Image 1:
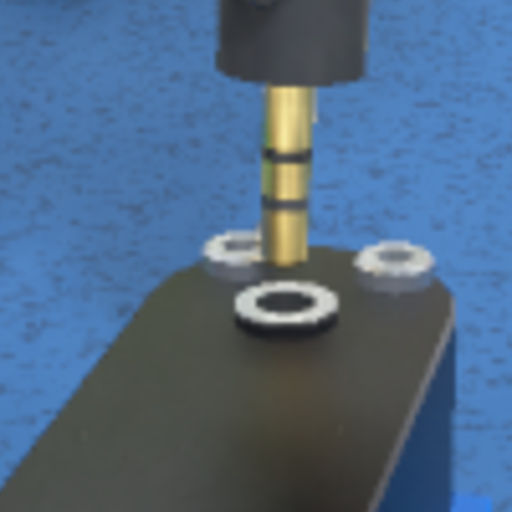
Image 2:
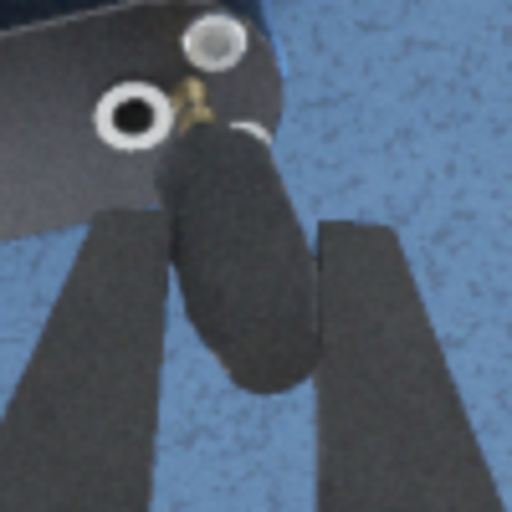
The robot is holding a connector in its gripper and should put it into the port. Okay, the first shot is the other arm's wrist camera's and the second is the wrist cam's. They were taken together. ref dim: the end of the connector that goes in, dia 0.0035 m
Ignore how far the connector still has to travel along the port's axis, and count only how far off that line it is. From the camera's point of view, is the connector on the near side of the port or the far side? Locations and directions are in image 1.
The far side.
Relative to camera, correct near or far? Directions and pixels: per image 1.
Near
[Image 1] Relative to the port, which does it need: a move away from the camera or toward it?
toward
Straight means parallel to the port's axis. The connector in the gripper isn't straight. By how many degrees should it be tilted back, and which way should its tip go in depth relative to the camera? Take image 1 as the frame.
4°, tip away from the camera
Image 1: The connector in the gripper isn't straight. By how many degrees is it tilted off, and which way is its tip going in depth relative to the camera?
4°, tip toward the camera
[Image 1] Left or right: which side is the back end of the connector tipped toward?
Right
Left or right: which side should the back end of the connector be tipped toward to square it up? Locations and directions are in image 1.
Left
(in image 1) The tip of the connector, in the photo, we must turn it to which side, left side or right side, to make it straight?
right
